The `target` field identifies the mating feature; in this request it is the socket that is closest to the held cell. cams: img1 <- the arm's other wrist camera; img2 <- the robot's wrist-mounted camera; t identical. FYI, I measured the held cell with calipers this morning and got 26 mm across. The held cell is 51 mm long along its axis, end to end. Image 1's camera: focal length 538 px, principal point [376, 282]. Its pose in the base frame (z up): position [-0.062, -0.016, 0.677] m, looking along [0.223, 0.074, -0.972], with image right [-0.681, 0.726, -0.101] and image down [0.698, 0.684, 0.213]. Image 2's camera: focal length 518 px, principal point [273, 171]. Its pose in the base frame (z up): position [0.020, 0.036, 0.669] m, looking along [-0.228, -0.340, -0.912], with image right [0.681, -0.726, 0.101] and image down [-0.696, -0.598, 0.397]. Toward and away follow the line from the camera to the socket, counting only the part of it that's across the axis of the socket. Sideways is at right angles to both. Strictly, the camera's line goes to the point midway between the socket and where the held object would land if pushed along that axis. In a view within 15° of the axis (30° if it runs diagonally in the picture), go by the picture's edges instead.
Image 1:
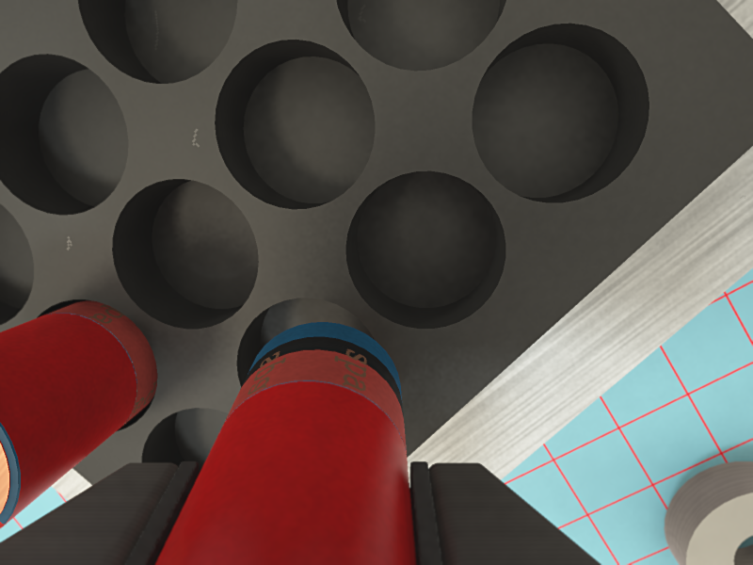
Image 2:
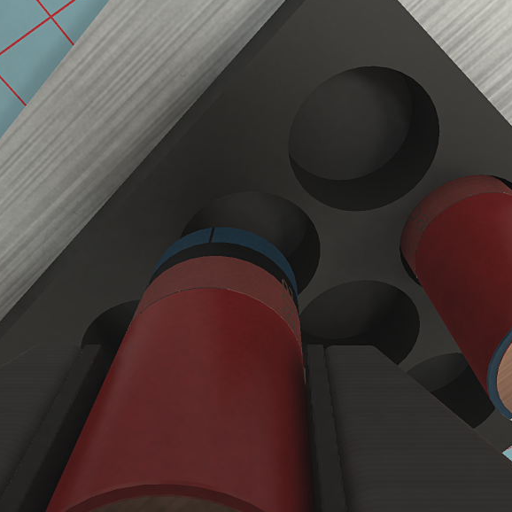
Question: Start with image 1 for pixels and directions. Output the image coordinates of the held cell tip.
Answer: [324, 391]
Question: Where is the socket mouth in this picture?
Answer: [308, 369]
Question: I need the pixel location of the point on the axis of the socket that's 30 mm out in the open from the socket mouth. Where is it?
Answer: [259, 451]
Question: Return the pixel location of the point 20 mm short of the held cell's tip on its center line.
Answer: [311, 466]
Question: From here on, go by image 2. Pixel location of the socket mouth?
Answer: [249, 255]
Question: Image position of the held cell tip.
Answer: [224, 292]
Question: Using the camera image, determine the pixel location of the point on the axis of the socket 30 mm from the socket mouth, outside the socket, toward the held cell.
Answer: [261, 368]
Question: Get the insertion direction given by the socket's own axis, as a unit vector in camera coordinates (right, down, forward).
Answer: [-0.10, -0.40, 0.91]
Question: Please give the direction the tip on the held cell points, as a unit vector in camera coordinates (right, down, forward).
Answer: [0.00, -0.31, 0.95]
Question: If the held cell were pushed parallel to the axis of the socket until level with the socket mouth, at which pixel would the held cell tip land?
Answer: [223, 259]
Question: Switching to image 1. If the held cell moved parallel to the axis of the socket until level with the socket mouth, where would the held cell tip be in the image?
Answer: [335, 368]
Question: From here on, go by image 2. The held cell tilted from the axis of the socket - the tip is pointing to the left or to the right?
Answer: Right
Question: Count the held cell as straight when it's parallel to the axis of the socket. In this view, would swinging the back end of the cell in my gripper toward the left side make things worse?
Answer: Yes
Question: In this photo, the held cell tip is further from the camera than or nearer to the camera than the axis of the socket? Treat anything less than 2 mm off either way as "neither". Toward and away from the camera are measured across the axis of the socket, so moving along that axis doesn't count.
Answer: neither
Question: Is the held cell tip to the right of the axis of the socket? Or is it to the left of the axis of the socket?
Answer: Left
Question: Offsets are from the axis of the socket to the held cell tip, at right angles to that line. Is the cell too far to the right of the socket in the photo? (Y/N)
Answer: N
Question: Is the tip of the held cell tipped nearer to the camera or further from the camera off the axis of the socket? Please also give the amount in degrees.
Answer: 6° further
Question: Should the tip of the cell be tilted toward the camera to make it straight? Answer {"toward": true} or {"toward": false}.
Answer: {"toward": true}
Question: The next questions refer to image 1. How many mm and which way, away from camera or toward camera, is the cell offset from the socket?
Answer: 3 mm toward the camera.
